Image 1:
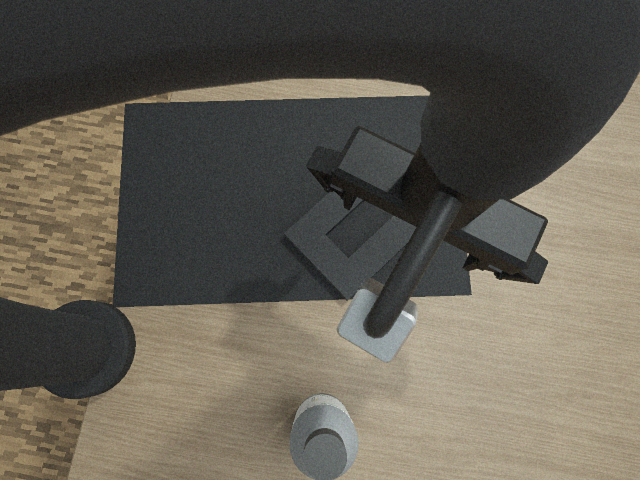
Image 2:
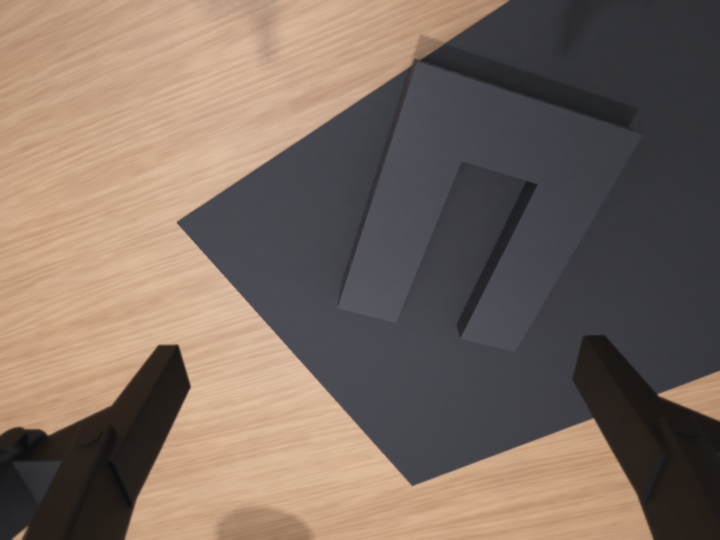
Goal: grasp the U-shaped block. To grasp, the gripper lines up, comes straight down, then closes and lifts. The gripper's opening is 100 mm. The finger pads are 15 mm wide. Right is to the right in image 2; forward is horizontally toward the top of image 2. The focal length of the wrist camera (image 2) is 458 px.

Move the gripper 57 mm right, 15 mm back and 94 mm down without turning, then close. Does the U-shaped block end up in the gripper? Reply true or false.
false

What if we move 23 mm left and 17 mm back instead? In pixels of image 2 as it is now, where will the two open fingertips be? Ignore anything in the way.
(113, 411) and (476, 405)

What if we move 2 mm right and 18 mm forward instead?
(178, 307) and (603, 297)

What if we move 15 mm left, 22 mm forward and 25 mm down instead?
(147, 247) and (503, 237)

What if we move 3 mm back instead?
(187, 374) and (574, 366)
